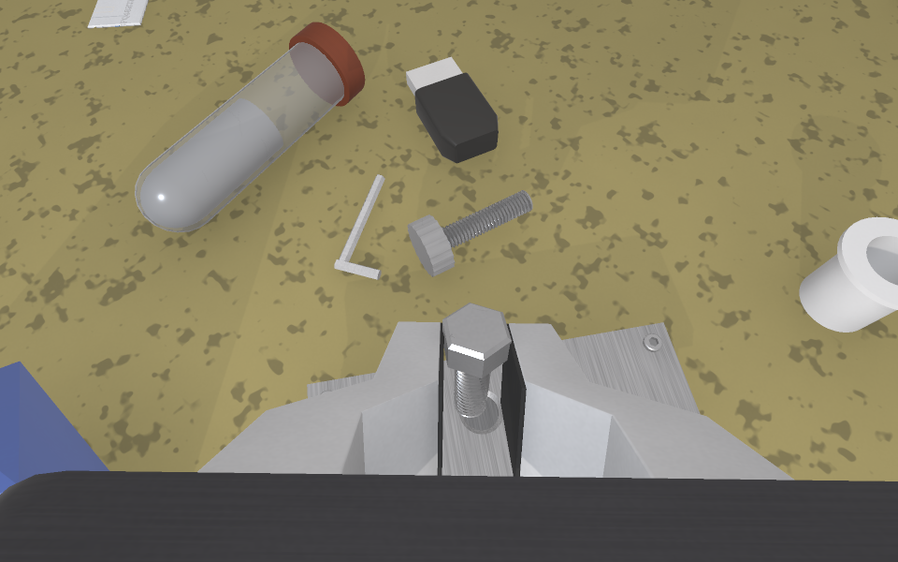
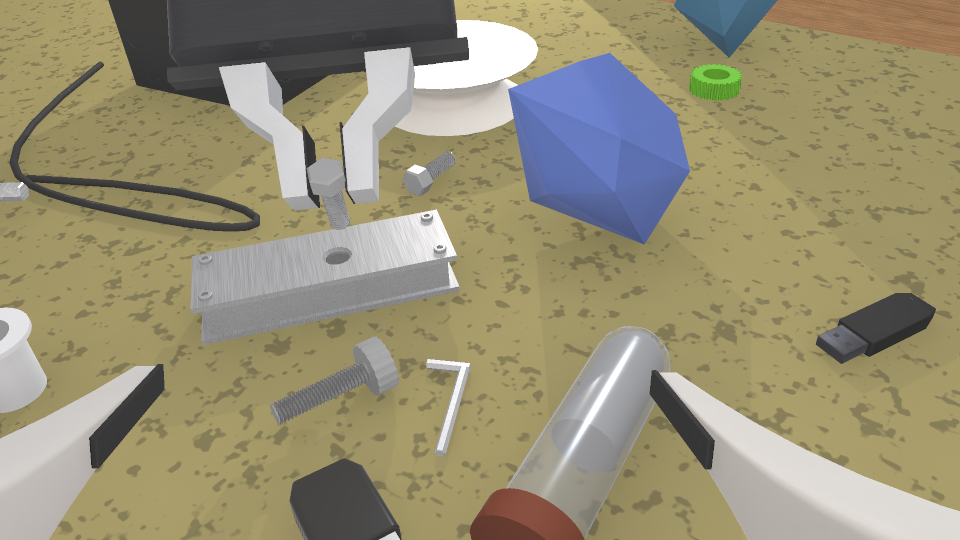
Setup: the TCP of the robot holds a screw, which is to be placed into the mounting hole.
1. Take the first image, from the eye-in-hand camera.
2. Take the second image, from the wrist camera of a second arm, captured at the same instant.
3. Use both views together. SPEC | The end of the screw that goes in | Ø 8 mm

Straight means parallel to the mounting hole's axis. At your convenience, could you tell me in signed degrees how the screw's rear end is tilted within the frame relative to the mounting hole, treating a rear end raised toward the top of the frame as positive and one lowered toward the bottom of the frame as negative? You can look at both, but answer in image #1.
+16°

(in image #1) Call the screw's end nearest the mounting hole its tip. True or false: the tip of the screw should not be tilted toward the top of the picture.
False

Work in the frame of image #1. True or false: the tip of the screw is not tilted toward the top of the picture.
True

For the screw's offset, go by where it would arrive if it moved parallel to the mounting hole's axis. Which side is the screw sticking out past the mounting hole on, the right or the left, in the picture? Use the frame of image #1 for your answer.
left

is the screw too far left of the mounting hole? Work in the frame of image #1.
yes

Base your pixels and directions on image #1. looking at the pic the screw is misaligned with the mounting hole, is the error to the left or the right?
to the left

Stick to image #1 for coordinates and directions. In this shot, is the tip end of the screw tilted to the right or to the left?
It's tilted to the left.

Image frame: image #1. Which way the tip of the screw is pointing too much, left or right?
It points too much to the left.

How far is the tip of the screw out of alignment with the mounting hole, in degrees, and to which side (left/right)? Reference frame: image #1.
2 degrees, left

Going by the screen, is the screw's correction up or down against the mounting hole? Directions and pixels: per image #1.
The correction is up on the screen.

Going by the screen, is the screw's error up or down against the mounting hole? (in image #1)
The error is down on the screen.

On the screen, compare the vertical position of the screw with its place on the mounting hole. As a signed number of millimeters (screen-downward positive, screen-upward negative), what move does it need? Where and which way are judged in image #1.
-1.4 mm
